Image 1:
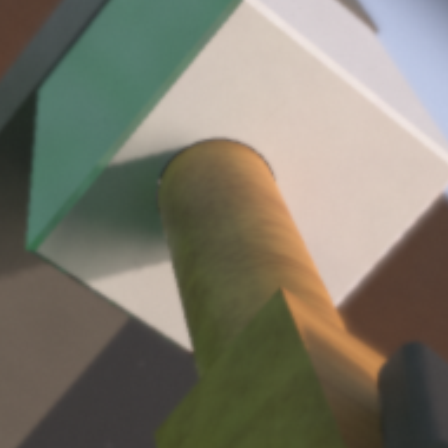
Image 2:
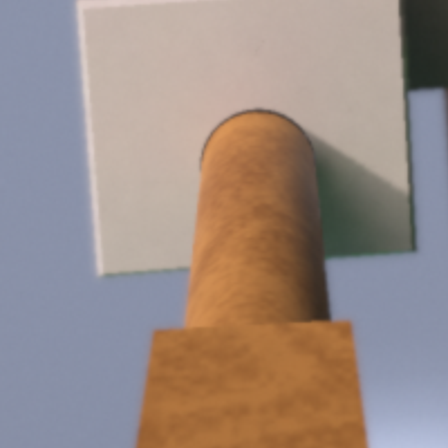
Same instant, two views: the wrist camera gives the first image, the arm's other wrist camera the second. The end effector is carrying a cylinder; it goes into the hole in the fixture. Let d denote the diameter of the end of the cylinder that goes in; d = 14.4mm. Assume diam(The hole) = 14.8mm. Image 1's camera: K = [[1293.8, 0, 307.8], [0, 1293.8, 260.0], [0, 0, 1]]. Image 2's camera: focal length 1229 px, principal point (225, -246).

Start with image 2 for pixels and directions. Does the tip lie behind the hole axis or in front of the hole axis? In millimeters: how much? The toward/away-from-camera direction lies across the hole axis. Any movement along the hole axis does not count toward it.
0.0 mm
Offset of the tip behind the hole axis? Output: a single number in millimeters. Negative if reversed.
0.0
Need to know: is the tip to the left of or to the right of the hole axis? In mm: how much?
0.0 mm
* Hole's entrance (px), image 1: (216, 194)
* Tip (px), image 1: (216, 196)
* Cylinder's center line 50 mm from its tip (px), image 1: (290, 404)
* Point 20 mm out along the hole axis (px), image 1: (233, 269)
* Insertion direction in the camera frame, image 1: [-0.16, -0.45, 0.88]
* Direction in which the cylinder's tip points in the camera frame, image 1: [-0.19, -0.41, 0.89]
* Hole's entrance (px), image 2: (257, 165)
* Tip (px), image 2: (258, 167)
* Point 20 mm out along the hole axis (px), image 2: (268, 240)
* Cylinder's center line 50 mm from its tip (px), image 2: (258, 411)
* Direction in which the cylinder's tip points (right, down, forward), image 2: [0.03, -0.09, 1.00]
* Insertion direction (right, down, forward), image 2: [-0.03, -0.09, 1.00]
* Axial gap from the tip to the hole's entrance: 0.6 mm
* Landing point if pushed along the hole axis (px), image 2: (258, 165)
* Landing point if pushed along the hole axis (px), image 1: (216, 194)
